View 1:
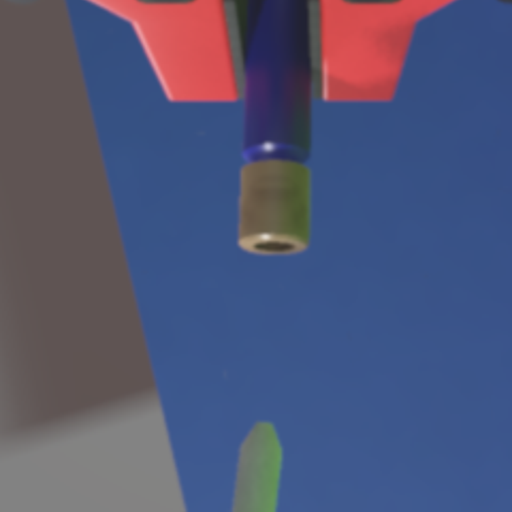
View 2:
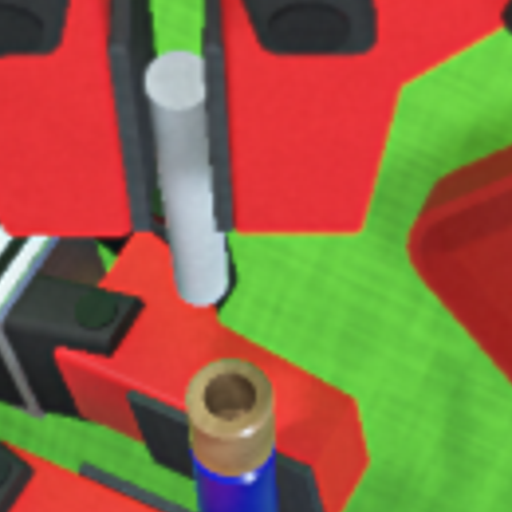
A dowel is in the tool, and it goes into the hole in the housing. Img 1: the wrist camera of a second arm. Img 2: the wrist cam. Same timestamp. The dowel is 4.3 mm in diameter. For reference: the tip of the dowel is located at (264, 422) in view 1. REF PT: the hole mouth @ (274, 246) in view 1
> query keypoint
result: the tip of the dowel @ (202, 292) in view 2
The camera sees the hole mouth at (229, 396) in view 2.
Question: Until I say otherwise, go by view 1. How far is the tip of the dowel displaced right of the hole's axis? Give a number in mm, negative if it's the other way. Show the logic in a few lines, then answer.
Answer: Tip at (264, 422), hole at (274, 246)
Gap along the axis ≈ 19.0 mm
Pushed straight in, it lands at (269, 242)
Its miss has a component of 4.8 px left
Scale that way ≈ 8.94 px/mm
Offset = 4.8 / 8.94 = 0.5 mm
Answer: -0.5
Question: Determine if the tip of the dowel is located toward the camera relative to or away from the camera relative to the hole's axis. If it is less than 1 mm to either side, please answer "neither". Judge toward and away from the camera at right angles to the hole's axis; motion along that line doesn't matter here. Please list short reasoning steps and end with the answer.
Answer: View 1: tip at (264, 422), hole at (274, 246)
View 2: tip at (202, 292), hole at (229, 396)
Let g be the gap along the axis, d the offset away from view 1's camera, and s the offset to the right in view 1
s ≈ -0.5 mm
In view 1 it looks 18.0 mm out along the axis: 0.97 g + 0.24 d = 18.0
In view 2 it looks -1.6 mm across the axis (right is positive): 0.8 d + 0.6 s = -1.6
Solving: g = 19.0 mm, d = -1.6 mm
Answer: toward
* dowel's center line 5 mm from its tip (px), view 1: (258, 473)
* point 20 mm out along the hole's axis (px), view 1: (269, 434)
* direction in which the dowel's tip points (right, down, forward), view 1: [0.10, -0.93, 0.36]
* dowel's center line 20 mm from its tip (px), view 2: (191, 192)
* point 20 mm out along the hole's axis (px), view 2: (222, 291)
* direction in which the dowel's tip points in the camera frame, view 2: [-0.02, 0.42, 0.91]
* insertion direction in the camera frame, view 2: [-0.01, 0.52, 0.85]
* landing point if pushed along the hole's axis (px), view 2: (211, 392)
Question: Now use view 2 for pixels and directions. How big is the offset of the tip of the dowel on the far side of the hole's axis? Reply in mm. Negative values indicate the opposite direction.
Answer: 0.6
